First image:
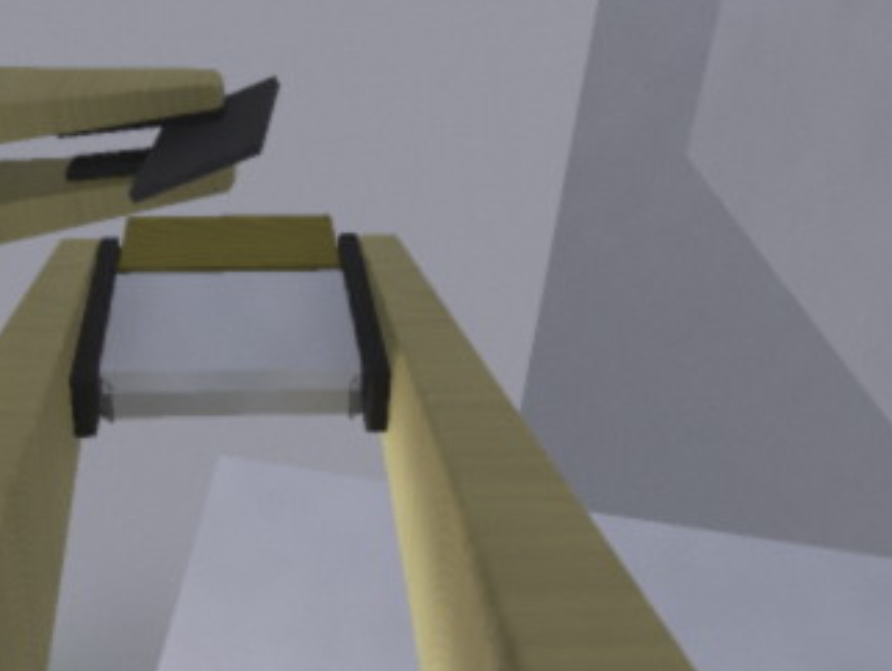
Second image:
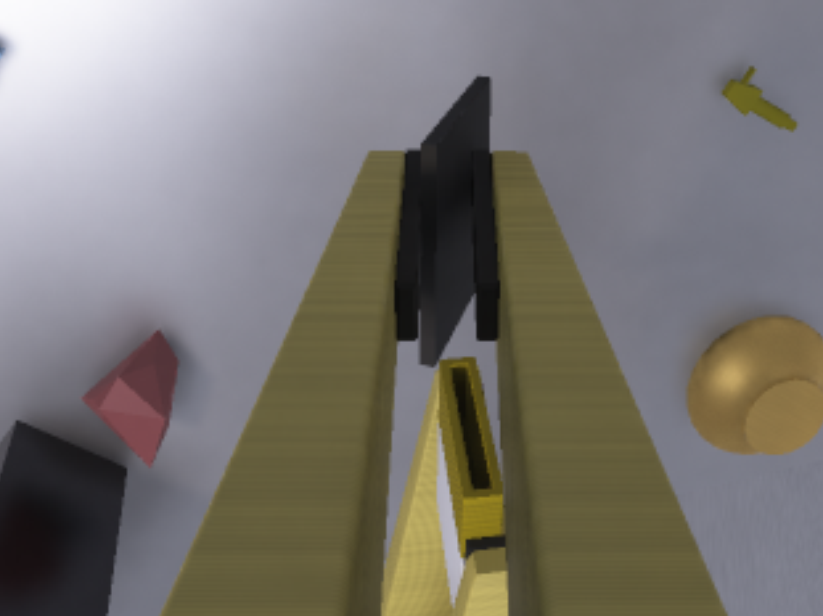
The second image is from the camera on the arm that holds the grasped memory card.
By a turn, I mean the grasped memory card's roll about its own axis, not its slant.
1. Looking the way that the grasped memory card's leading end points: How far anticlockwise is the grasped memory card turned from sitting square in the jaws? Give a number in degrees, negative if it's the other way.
-18

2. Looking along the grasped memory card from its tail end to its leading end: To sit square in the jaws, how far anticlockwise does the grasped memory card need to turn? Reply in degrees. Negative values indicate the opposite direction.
18
